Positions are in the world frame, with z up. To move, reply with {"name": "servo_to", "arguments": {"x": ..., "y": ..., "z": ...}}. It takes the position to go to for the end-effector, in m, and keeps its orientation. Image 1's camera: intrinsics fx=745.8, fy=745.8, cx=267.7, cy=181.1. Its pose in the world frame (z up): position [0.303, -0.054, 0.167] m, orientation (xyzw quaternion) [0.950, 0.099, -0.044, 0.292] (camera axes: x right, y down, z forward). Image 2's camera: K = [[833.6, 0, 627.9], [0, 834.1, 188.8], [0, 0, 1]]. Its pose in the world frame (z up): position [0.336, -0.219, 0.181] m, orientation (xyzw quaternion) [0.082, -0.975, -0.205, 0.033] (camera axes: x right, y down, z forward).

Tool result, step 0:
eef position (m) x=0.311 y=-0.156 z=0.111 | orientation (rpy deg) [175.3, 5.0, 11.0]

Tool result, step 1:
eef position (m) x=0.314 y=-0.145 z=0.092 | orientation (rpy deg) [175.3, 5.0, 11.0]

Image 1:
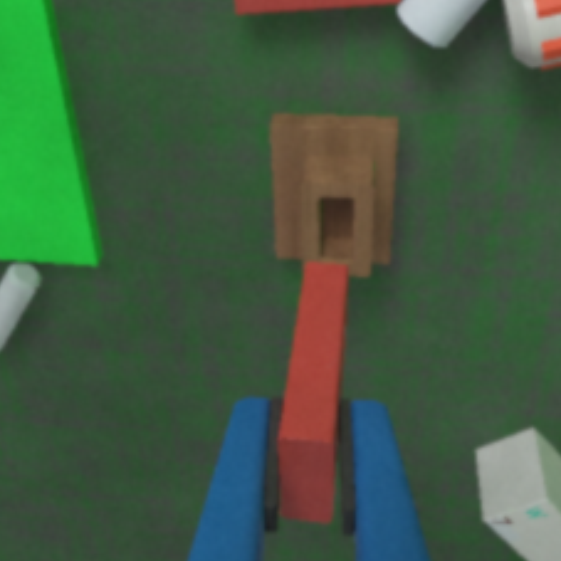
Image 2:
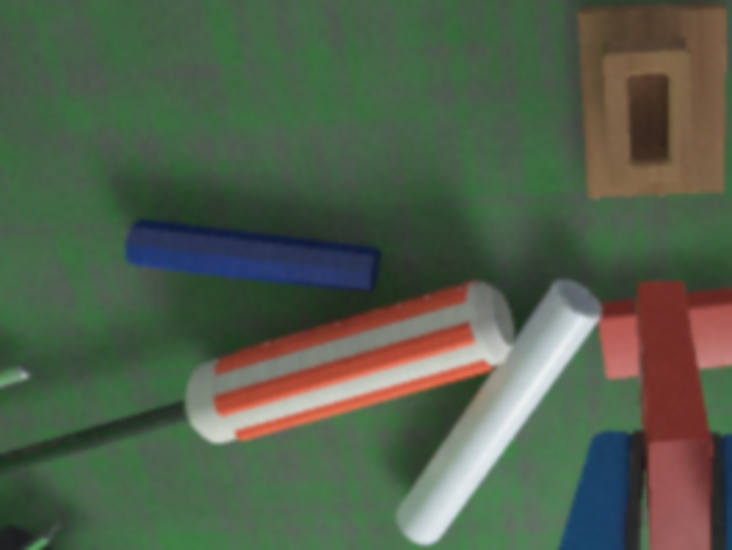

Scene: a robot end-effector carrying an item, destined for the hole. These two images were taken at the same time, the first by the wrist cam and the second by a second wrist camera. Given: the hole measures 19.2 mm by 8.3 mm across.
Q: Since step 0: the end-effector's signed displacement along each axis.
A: x=0.003 y=0.011 z=-0.019

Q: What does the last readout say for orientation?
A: [175.3, 5.0, 11.0]
